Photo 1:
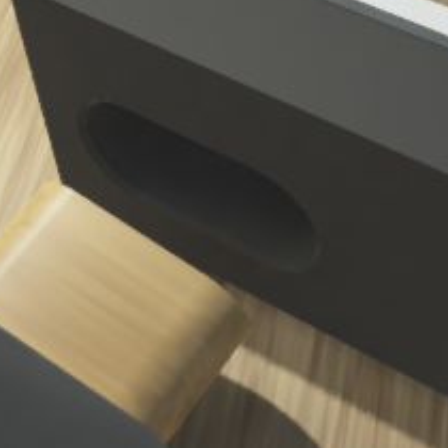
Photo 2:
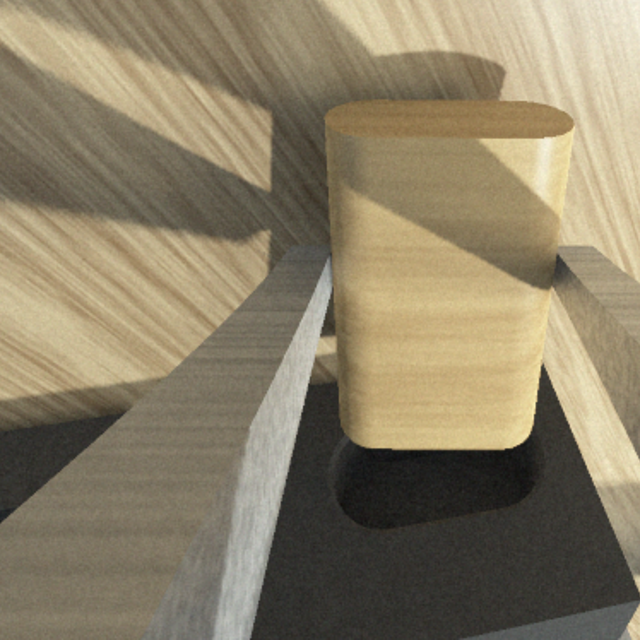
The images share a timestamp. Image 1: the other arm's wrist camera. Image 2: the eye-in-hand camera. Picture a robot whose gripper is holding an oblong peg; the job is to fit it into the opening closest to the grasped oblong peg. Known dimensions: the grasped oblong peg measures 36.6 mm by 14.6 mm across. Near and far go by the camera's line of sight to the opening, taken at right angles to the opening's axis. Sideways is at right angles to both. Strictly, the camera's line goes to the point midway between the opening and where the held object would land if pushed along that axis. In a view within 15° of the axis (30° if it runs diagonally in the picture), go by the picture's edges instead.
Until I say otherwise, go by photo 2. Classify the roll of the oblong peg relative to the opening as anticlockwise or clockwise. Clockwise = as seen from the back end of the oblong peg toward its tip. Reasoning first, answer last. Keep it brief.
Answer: Across its tip, its midline runs from (341, 412) to (530, 413)
Matched to the opening, that would run from (340, 426) to (526, 400)
So it's rolled about 9° clockwise
Answer: Clockwise

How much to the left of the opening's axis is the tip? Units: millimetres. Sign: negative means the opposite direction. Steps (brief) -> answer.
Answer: Tip at (435, 413), opening at (437, 461)
Gap along the axis ≈ 12.0 mm
Pushed straight in, it lands at (434, 447)
Its miss has a component of 4.0 px to the left
Scale that way ≈ 5.04 px/mm
Offset = 4.0 / 5.04 = 0.8 mm
Answer: +0.8

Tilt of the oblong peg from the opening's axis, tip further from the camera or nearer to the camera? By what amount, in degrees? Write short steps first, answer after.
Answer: If it were straight, the oblong peg would be seen about 31° from end-on
It's seen about 40° from end-on
Its back end leans 40 - 31 = 9° further from the camera, so its tip points nearer to the camera
Answer: 9 degrees nearer

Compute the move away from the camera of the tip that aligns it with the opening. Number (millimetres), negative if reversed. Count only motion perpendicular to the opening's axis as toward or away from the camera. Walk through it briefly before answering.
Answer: Photo 2: tip at (435, 413), opening at (437, 461)
Photo 1: tip at (145, 255), opening at (193, 186)
Let g be the gap along the axis, d the offset away from photo 2's camera, and s the offset to the right in photo 2
s ≈ -0.8 mm
In photo 2 it looks 7.9 mm out along the axis: 0.45 g + 0.89 d + 0.01 s = 7.9
In photo 1 it looks 11.7 mm out along the axis: 0.88 g + 0.46 d + 0.13 s = 11.7
Solving: g = 11.9 mm, d = 2.9 mm
Answer: -2.9

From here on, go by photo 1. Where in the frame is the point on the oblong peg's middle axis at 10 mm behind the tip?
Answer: (100, 311)

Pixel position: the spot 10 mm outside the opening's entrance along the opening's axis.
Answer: (151, 233)

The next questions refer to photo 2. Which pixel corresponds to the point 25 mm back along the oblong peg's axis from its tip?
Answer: (440, 309)

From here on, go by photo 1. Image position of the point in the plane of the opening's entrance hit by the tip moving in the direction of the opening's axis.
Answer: (195, 199)

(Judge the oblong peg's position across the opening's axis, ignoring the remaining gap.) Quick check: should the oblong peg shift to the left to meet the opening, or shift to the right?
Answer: It should shift to the left.
